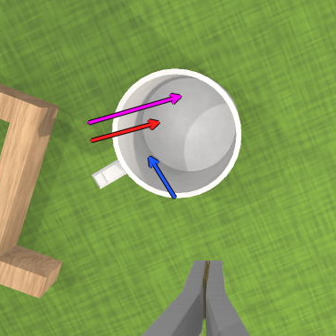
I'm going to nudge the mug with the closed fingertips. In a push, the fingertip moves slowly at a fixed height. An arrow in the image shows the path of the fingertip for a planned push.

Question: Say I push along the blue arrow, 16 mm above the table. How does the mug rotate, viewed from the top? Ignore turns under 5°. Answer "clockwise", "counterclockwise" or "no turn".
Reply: clockwise
